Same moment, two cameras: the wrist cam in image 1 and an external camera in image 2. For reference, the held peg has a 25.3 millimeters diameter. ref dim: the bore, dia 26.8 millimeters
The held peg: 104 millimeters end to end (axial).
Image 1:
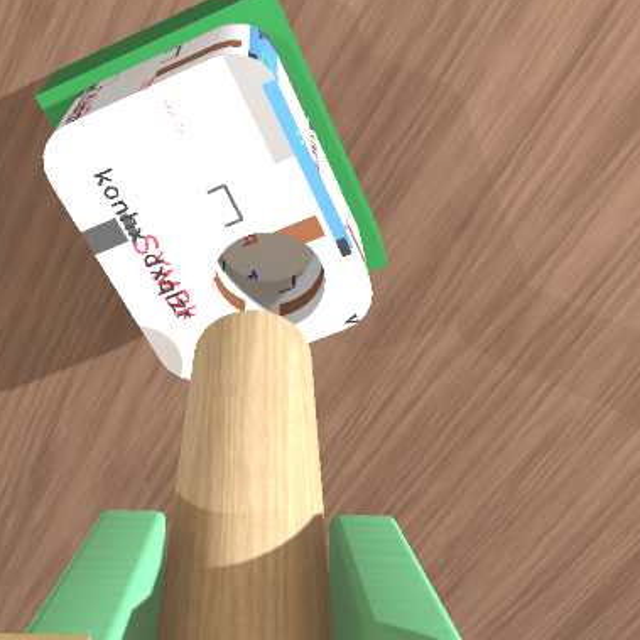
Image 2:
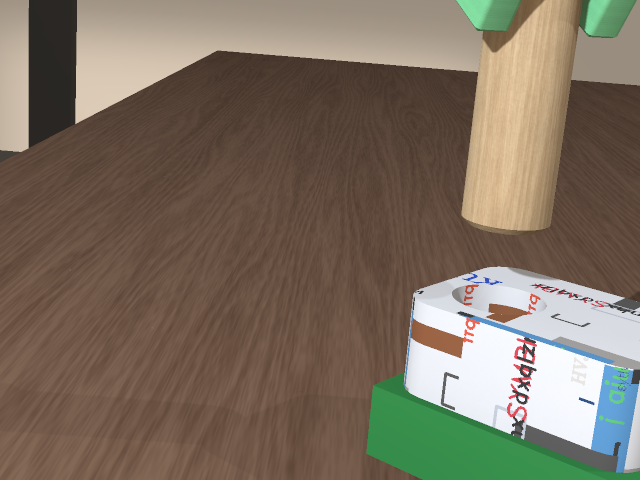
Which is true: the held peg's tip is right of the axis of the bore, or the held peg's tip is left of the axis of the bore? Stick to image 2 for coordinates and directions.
Left
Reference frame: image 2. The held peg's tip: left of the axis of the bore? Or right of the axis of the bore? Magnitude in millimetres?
Left, 1 mm
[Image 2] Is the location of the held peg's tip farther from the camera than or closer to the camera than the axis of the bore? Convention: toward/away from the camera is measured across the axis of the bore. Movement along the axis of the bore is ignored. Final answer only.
Farther
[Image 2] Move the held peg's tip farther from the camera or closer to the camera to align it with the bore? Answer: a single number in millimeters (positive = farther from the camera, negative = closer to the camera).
-7
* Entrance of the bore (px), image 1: (268, 282)
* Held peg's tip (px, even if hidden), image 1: (252, 354)
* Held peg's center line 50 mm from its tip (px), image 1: (247, 531)
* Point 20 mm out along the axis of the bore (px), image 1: (268, 330)
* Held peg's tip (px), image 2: (504, 225)
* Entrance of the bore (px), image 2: (498, 299)
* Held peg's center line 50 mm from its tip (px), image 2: (527, 49)
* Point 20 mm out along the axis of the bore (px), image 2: (507, 231)
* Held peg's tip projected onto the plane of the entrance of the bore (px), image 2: (496, 291)
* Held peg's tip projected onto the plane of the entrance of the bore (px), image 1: (253, 306)
